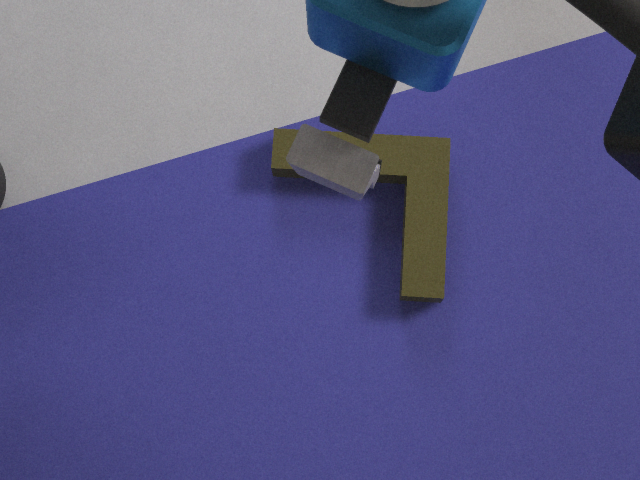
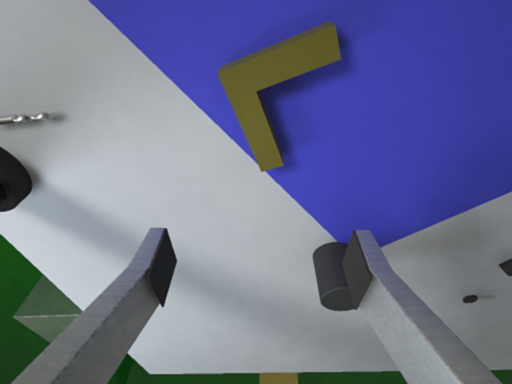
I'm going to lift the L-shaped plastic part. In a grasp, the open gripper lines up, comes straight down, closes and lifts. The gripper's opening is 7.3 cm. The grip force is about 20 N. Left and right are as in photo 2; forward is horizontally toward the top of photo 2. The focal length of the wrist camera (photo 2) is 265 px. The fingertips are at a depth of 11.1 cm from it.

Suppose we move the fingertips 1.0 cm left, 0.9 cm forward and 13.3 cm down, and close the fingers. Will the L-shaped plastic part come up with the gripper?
No.

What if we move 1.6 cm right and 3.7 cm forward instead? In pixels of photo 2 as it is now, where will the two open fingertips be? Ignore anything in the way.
(199, 175) and (421, 176)

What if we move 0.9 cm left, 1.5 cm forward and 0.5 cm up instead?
(137, 229) and (335, 231)
